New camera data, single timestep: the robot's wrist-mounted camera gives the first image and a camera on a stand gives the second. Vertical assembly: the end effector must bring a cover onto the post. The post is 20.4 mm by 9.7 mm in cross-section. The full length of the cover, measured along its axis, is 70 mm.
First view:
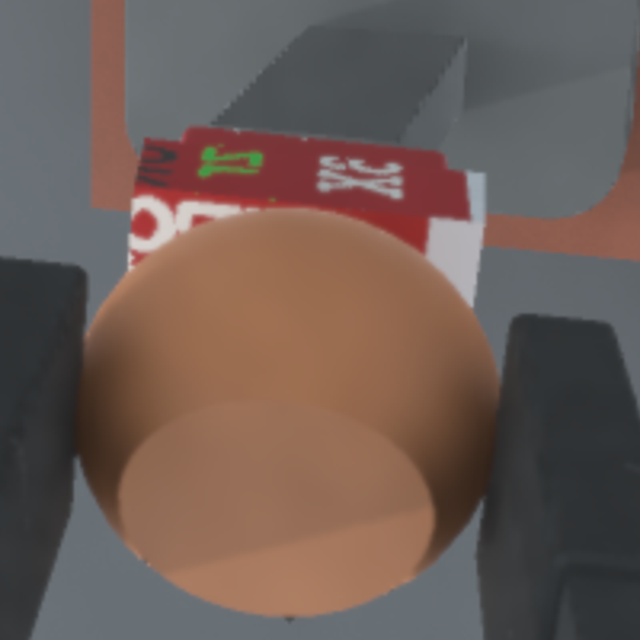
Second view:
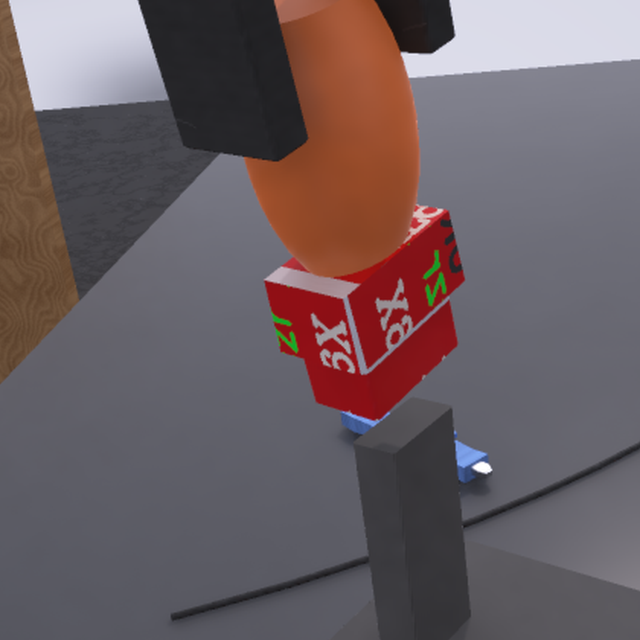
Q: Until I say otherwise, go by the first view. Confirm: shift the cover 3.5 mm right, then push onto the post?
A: No. That move goes the wrong way. Swing the cover's back end 10.2° left, pivoting on its leading end. Turn it 3.8° counterclockwise, as seen from its back end. Move the cover 3.5 mm left. Then push it straight on.
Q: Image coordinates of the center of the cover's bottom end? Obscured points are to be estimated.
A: x=307, y=211
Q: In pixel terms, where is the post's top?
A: x=299, y=178
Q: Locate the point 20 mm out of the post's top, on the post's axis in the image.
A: x=255, y=234
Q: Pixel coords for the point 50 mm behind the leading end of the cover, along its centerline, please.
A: x=287, y=398
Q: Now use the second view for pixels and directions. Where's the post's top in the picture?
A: x=403, y=424
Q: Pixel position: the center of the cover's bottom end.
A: x=387, y=373
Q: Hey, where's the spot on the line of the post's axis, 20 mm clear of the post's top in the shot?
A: x=392, y=328
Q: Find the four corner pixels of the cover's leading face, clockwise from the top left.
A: x=313, y=403, x=396, y=328, x=460, y=344, x=378, y=423
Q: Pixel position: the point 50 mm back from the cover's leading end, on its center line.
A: x=328, y=123
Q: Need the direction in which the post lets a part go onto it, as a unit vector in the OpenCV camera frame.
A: [0.12, 0.89, 0.44]
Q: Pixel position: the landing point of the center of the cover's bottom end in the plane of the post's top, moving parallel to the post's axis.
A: x=394, y=432
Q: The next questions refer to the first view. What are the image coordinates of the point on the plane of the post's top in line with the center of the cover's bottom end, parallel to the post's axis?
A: x=333, y=177
